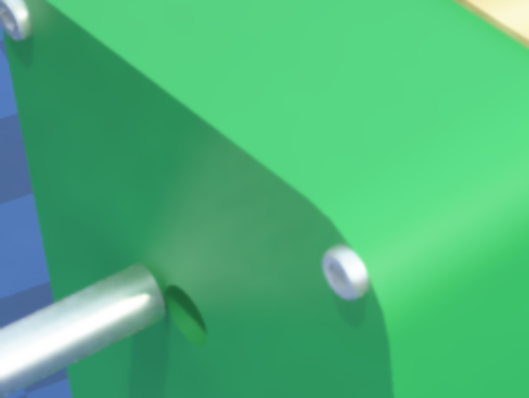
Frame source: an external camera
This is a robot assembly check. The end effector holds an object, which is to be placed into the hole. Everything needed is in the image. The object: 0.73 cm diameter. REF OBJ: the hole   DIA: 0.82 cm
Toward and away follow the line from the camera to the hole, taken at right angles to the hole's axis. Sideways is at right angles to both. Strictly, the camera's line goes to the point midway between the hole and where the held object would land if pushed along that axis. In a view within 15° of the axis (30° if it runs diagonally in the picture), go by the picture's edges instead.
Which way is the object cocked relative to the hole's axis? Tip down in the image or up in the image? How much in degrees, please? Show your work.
Tip at (149, 291)
10 mm back along its center line: (72, 328)
If it were straight, that would be at (77, 332)
The difference has a component of 5.9 px up in the image
At about 8.56 px/mm, that's 5.9 / 8.56 = 0.7 mm
Its rear end leans asin(0.7 / 10) = 4° that way, so its tip points down in the image
=> down, 4°
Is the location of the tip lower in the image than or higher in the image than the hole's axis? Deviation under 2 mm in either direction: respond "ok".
higher
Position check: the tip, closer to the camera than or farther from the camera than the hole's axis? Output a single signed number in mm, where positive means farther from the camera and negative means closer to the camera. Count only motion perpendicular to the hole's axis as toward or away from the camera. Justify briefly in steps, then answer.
Tip at (149, 291), hole at (186, 315)
Gap along the axis ≈ 0.5 mm
Pushed straight in, it lands at (153, 289)
Its miss has a component of 15.5 px farther from the camera
Scale that way ≈ 3.15 px/mm
Offset = 15.5 / 3.15 = 4.9 mm
=> 4.9
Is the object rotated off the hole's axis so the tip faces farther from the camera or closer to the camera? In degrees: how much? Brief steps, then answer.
If it were straight, the object would be seen about 69° from end-on
It's seen about 73° from end-on
Its rear end leans 73 - 69 = 4° farther from the camera, so its tip points closer to the camera
=> closer, 4°
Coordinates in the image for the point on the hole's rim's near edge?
(198, 309)
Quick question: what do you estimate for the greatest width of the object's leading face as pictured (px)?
61 px
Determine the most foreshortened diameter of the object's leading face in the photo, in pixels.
18 px
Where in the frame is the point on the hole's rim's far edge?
(175, 322)
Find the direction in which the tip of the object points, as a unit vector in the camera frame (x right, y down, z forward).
[0.76, -0.34, 0.56]
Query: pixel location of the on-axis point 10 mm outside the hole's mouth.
(113, 358)
